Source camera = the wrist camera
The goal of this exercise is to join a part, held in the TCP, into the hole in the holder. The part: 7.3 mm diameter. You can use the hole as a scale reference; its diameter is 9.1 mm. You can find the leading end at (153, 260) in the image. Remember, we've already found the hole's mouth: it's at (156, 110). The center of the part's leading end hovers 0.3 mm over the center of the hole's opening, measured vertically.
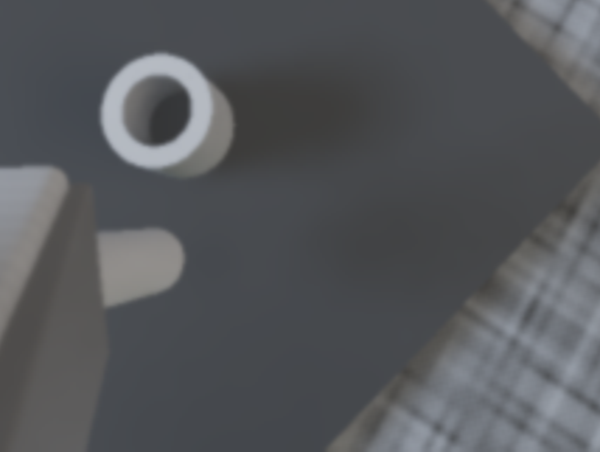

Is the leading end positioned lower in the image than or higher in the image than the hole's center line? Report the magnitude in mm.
17.9 mm lower

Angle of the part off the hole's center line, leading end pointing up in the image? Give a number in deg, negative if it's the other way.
2

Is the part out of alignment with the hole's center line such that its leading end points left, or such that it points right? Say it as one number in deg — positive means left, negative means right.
-2

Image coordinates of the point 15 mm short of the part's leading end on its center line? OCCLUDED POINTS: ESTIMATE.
(125, 265)

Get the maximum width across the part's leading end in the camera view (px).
65

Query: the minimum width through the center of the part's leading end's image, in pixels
58

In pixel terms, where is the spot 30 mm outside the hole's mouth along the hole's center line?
(108, 80)

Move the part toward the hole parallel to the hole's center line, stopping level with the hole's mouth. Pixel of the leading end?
(154, 260)

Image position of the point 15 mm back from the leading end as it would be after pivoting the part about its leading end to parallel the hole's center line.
(130, 261)
